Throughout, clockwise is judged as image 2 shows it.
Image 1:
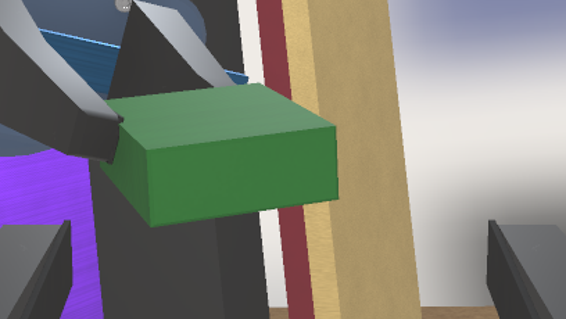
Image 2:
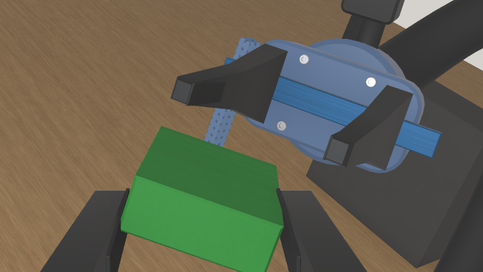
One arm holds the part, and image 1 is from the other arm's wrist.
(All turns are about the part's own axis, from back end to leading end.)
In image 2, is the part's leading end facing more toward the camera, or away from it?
Away

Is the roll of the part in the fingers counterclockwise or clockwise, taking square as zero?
Clockwise

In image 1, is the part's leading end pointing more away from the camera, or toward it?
Toward

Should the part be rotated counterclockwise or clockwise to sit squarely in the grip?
Counterclockwise
